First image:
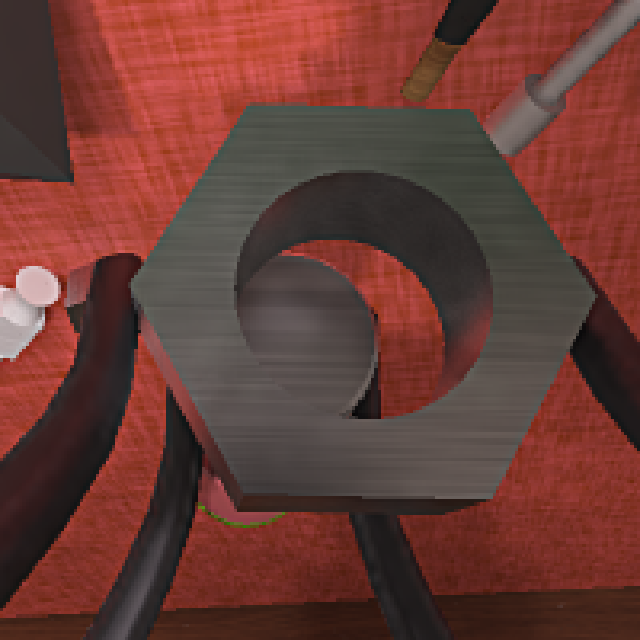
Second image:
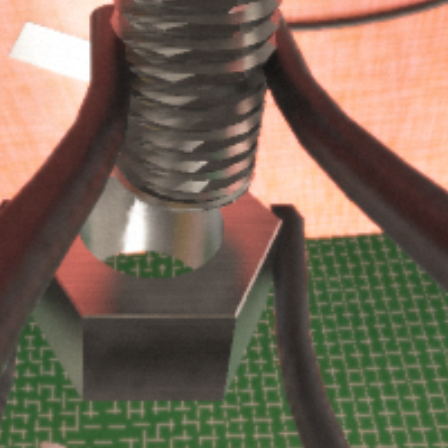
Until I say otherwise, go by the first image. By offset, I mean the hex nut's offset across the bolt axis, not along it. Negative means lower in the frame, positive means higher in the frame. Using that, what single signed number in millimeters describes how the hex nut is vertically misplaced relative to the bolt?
-2.2 mm
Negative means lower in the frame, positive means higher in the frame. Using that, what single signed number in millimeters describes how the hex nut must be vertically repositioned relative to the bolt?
+2.2 mm
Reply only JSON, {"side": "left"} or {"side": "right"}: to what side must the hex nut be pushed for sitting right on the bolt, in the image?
{"side": "left"}
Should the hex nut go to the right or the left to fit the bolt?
It should go to the left.
